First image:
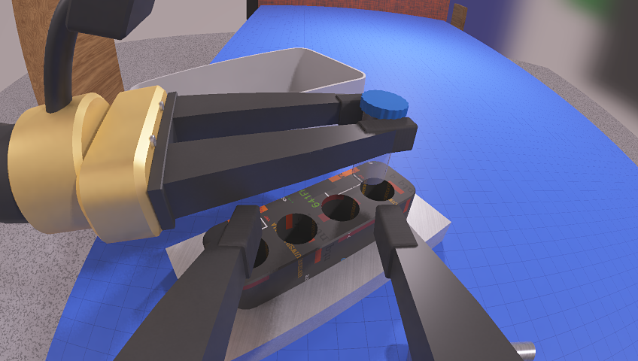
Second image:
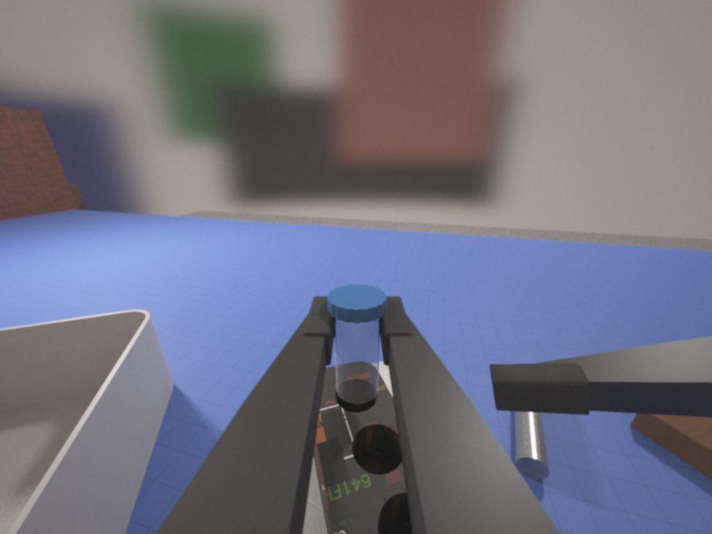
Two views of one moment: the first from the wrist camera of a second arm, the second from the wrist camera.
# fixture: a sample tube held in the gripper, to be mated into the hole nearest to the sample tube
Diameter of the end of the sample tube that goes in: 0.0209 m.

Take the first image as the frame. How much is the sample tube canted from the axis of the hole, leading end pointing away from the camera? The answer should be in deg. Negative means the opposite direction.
-1.3
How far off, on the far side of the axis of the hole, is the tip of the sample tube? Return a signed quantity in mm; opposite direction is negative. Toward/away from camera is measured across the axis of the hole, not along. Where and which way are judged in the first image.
-5.6
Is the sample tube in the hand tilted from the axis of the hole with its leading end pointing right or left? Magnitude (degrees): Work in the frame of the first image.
2.1° left
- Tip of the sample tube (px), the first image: (368, 175)
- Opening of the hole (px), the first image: (377, 189)
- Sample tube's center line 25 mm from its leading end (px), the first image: (376, 141)
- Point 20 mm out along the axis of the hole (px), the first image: (382, 164)
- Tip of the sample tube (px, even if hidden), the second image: (357, 388)
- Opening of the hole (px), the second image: (356, 394)
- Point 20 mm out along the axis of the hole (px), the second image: (356, 365)
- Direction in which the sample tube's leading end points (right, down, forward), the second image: [0.00, 0.94, 0.35]
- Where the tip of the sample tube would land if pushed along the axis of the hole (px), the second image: (357, 409)
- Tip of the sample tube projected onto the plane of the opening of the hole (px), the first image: (364, 191)
